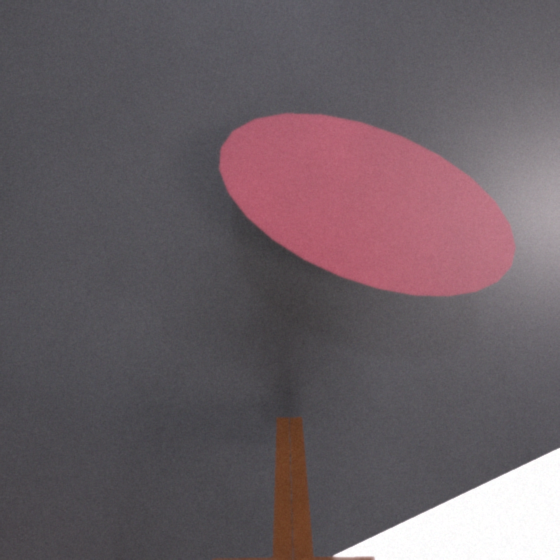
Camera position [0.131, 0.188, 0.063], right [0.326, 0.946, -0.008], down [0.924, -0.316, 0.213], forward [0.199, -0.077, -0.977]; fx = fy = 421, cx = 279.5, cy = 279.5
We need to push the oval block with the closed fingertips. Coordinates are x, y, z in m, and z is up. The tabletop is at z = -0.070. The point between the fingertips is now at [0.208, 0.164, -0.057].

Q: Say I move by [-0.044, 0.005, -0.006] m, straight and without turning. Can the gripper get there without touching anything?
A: Yes
